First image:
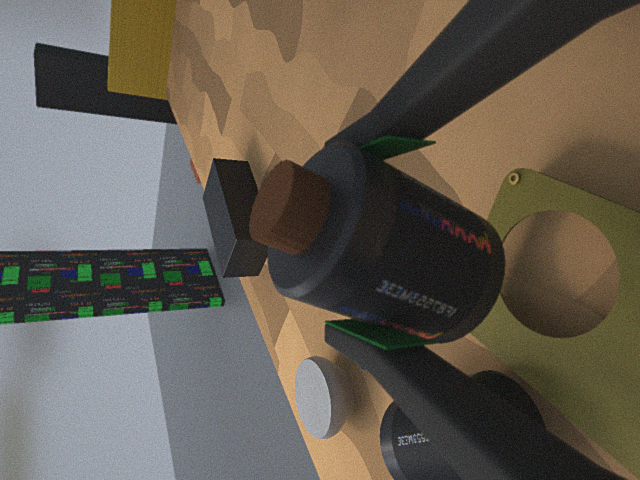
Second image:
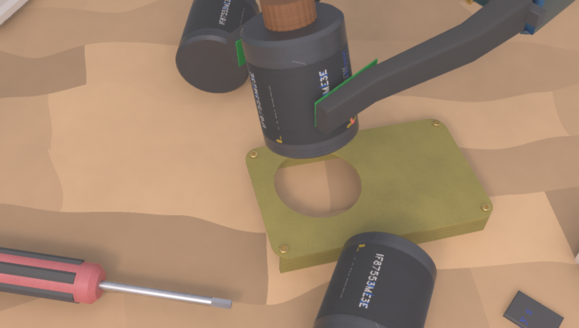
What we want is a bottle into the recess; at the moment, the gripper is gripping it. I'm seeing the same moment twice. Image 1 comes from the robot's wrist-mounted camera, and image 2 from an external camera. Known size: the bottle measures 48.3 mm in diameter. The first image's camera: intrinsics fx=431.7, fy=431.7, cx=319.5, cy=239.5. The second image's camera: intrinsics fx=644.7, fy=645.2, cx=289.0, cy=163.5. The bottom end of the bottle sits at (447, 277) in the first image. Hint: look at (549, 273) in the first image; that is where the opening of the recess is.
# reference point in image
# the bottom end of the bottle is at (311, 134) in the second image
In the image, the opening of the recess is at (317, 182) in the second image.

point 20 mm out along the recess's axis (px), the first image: (516, 275)
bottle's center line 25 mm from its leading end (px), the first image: (397, 255)
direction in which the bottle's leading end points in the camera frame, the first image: [0.81, 0.33, 0.48]
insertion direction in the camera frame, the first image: [0.87, 0.00, 0.50]
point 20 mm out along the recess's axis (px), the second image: (320, 158)
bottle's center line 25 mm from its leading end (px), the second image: (303, 90)
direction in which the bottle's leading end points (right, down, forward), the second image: [0.18, 0.82, 0.54]
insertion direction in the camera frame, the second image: [-0.05, 0.66, 0.75]
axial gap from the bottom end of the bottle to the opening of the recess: 45.3 mm
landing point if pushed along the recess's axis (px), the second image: (306, 190)
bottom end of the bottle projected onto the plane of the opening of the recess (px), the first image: (527, 272)

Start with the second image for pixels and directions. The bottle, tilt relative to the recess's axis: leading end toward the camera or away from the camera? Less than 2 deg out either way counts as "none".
toward

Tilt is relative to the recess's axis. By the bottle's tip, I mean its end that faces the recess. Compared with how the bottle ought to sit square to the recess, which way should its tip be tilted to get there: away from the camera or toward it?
Away from the camera

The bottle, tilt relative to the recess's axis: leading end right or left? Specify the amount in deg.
14 deg right

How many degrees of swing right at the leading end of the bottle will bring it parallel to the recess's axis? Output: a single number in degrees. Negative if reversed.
-14

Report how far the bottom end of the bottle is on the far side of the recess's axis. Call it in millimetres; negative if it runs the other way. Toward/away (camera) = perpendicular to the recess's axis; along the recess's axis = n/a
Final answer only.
-7.0
